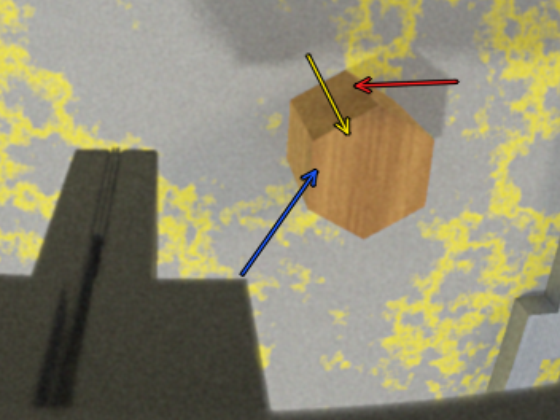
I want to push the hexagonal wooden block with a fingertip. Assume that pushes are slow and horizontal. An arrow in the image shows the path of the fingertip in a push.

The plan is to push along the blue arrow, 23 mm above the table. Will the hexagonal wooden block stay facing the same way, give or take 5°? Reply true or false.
false
